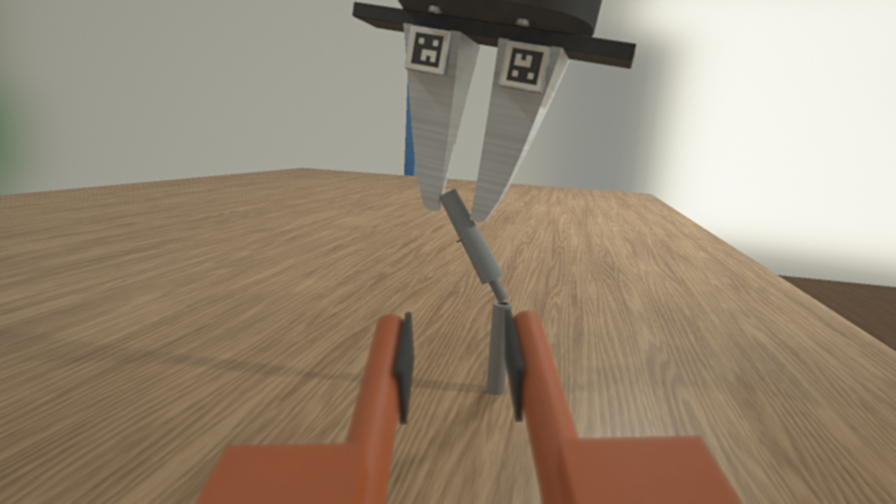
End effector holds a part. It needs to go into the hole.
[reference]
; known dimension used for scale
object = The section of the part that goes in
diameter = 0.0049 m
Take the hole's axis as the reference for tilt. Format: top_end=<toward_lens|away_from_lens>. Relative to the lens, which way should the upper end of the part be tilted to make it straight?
top_end=toward_lens

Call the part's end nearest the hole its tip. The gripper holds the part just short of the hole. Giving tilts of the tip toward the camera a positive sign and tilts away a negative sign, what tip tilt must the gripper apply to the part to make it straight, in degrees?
-6°

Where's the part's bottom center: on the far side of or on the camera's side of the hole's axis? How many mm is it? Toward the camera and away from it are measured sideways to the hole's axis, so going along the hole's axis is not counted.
Camera's side, 2.3 mm

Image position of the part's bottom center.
(503, 299)

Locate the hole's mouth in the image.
(502, 303)

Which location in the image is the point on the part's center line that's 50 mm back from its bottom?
(451, 200)

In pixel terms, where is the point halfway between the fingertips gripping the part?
(454, 215)

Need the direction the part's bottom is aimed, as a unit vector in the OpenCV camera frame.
[0.47, 0.88, 0.03]

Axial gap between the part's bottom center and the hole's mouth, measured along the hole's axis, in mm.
2.5 mm

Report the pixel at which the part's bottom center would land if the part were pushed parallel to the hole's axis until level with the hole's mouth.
(502, 304)
